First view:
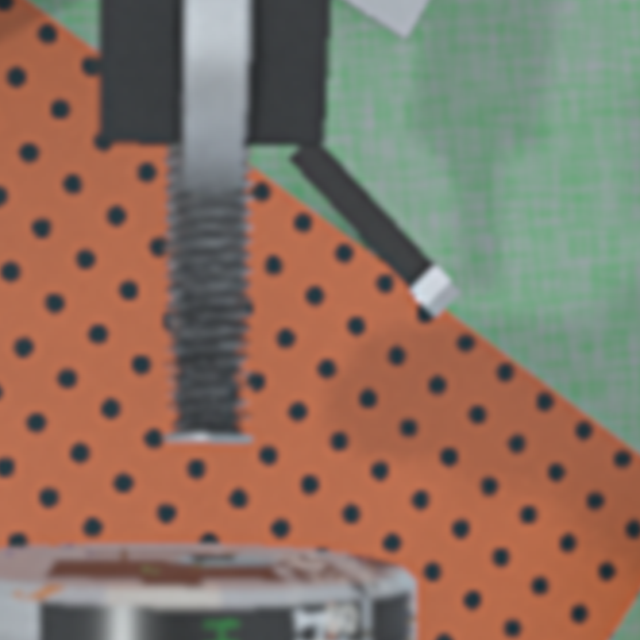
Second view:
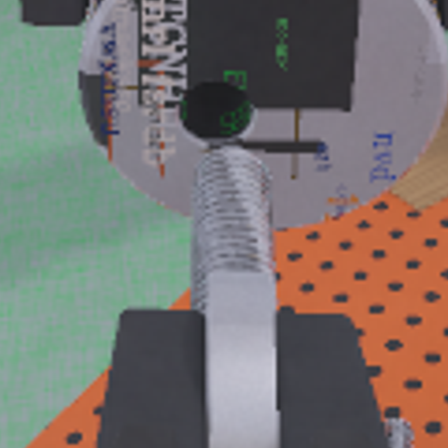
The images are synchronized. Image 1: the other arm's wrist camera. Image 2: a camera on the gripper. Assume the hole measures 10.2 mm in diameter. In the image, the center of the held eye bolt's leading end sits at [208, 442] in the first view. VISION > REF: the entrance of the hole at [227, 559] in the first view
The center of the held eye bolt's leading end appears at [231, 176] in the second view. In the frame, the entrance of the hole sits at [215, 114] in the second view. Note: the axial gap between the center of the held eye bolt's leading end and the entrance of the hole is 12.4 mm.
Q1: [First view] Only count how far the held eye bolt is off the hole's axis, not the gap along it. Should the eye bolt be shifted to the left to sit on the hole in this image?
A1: No
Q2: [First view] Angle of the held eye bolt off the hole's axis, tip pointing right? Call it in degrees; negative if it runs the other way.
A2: 0
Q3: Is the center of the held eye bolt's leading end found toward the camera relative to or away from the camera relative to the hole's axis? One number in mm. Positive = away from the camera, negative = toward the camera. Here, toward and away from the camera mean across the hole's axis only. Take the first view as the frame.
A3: 1
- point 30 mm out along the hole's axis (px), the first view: [227, 280]
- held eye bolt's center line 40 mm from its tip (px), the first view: [208, 81]
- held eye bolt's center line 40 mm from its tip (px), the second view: [235, 427]
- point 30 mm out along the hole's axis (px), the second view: [215, 266]
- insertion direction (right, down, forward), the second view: [0.05, -0.47, 0.88]
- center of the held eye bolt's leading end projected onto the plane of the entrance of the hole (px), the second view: [230, 119]
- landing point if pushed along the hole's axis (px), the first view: [207, 558]
